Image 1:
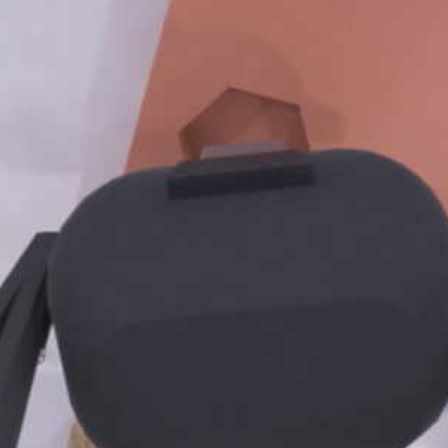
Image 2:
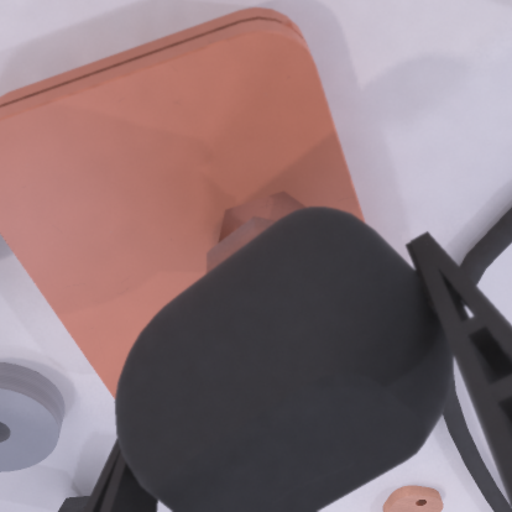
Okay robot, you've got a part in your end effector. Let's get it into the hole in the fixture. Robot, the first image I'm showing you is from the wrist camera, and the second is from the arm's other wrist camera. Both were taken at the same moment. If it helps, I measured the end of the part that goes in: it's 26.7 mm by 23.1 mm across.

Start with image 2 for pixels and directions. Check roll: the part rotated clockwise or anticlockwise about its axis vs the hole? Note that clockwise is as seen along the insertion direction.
Anticlockwise

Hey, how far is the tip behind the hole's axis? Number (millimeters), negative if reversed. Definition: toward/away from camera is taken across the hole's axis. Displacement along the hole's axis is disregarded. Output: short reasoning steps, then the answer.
Image 2: tip at x=265, y=262, hole at x=271, y=240
Image 1: tip at x=249, y=197, hole at x=246, y=151
Let g be the gap along the axis, d the offset away from image 2's camera, and s the offset to the right in image 2
s ≈ -1.9 mm
In image 2 it looks 4.5 mm out along the axis: 0.62 g + 0.79 d + 0.01 s = 4.5
In image 1 it looks 8.3 mm out along the axis: 0.45 g - 0.76 d - 0.47 s = 8.3
Solving: g = 11.2 mm, d = -3.1 mm
So: -3.1

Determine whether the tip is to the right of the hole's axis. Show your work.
Tip at x=265, y=262, hole at x=271, y=240
Gap along the axis ≈ 11.3 mm
Pushed straight in, it lands at x=261, y=231
Its miss has a component of 8.0 px to the left
Scale that way ≈ 4.28 px/mm
Offset = 8.0 / 4.28 = 1.9 mm
So: No

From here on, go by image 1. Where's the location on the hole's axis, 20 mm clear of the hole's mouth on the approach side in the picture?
x=249, y=204

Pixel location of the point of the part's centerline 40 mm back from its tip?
x=258, y=353

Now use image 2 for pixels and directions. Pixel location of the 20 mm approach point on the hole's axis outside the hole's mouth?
x=279, y=300

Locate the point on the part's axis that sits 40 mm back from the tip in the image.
x=286, y=426

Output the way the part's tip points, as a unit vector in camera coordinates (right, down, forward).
[-0.07, -0.48, 0.88]

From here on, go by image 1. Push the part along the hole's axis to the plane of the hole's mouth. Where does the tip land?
x=247, y=168
